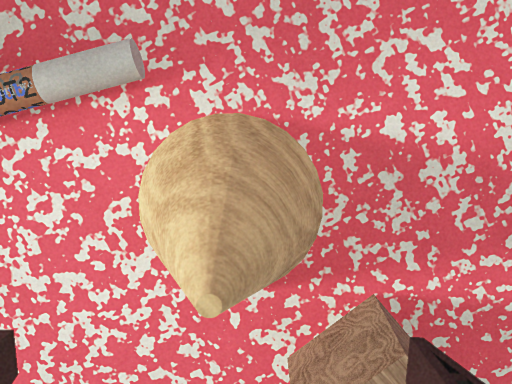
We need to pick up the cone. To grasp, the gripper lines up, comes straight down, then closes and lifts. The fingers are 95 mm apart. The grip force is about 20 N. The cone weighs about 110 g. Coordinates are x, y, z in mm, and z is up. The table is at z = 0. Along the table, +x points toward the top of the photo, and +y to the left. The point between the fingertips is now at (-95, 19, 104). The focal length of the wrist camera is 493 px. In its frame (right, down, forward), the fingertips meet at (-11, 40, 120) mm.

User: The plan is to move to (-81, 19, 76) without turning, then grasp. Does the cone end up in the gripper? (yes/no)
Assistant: yes
